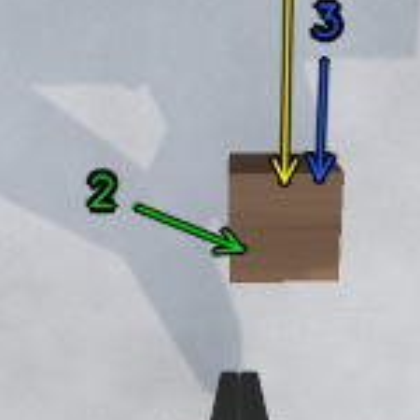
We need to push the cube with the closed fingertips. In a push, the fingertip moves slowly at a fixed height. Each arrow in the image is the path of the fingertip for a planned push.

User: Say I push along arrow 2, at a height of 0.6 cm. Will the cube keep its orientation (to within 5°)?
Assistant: No.
